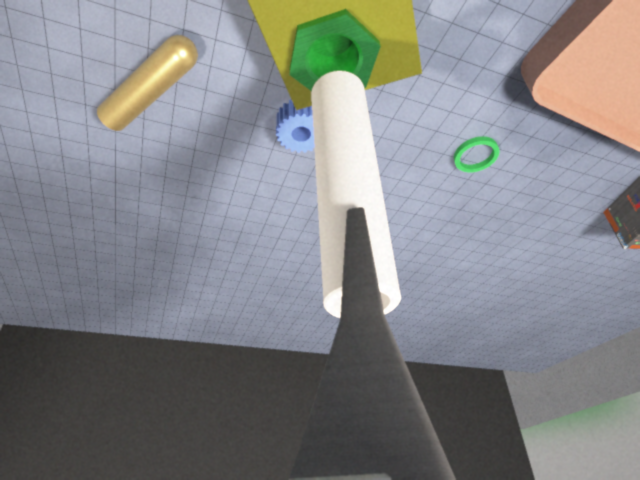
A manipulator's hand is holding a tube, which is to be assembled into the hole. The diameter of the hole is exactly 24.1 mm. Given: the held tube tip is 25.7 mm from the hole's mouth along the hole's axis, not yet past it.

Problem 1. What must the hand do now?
It's lined up and straight, so guide it straight in.

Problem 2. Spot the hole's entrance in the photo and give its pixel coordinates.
(333, 61)

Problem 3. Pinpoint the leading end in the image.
(337, 94)

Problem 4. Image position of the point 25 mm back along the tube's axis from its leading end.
(342, 133)

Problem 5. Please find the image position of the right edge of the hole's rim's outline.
(359, 57)

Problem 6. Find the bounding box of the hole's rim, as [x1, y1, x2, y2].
[308, 36, 359, 83]

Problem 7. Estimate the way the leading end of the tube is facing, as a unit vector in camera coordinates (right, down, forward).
[-0.05, -0.81, 0.58]

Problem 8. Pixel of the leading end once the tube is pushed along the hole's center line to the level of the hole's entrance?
(334, 61)
